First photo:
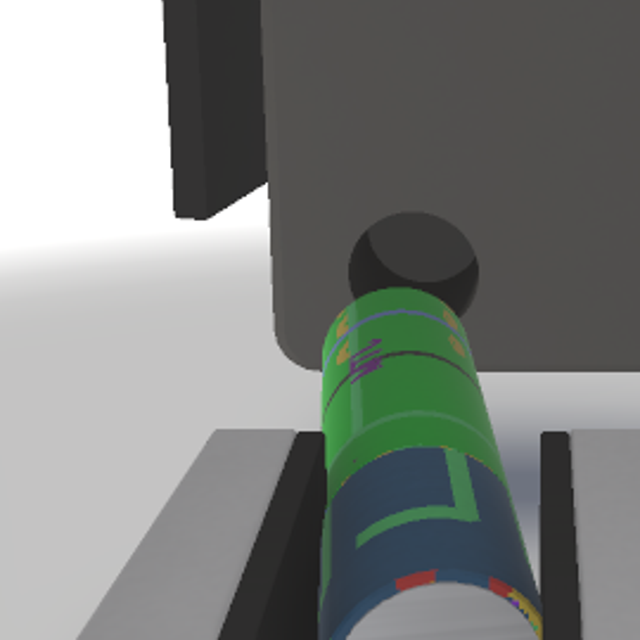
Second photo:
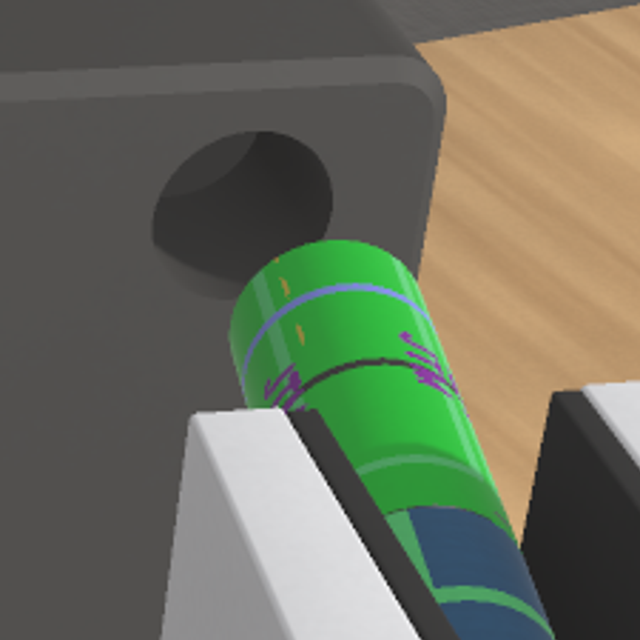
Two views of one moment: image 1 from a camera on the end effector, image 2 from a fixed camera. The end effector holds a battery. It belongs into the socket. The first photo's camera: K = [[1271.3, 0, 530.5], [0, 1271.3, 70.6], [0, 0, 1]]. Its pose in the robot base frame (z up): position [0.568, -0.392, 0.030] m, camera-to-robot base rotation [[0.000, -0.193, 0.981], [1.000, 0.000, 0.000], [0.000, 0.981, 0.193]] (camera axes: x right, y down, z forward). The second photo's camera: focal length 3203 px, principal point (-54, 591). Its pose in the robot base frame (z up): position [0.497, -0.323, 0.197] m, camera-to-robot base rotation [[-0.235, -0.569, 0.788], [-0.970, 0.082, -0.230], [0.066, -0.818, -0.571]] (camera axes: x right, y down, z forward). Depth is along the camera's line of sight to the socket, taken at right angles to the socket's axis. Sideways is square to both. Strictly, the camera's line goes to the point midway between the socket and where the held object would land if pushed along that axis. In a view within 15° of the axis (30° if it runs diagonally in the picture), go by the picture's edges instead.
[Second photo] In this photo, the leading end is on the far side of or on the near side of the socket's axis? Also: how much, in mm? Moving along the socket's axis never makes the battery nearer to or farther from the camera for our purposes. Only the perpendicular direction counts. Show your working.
The second photo: leading end at (325, 323), socket at (242, 216)
The first photo: leading end at (395, 355), socket at (413, 274)
Let g be the gap along the axis, d the offset away from the second photo's camera, and s the offset to the right in the second photo
s ≈ 0.9 mm
In the second photo it looks 9.8 mm out along the axis: 0.57 g + 0.82 d = 9.8
In the first photo it looks 8.0 mm out along the axis: 0.36 g - 0.6 d + 0.72 s = 8.0
Solving: g = 18.7 mm, d = -1.0 mm
=> 1.0 mm to the near side

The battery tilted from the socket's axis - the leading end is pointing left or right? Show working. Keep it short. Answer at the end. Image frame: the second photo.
Leading end at (325, 323)
20 mm back along its center line: (377, 478)
If it were straight, that would be at (422, 472)
The difference has a component of 40.8 px left
At about 14.91 px/mm, that's 40.8 / 14.91 = 2.7 mm
Its tail end leans asin(2.7 / 20) = 8° that way, so its leading end points right
=> right
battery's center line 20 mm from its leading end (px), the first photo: (408, 450)
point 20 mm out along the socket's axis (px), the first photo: (395, 346)
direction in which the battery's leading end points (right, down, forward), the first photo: [-0.15, -0.17, 0.97]
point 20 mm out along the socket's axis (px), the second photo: (327, 348)
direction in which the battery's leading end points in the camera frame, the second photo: [-0.08, -0.59, 0.80]
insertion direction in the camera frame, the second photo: [-0.24, -0.57, 0.79]
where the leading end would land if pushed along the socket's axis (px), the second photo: (245, 200)
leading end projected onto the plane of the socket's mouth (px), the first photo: (413, 286)
